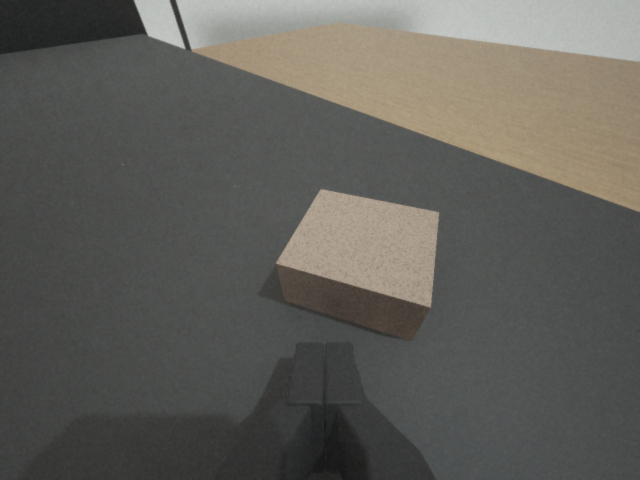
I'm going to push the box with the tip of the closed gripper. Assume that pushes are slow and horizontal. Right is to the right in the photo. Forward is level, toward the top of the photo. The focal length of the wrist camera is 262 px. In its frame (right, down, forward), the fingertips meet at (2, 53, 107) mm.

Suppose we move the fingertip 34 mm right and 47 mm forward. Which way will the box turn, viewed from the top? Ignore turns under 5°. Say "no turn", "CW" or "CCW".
CCW

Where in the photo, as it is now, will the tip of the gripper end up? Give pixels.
(388, 274)

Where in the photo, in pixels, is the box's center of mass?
(361, 256)

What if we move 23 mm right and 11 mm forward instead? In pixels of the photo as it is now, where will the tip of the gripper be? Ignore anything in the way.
(377, 343)

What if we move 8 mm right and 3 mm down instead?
(344, 372)
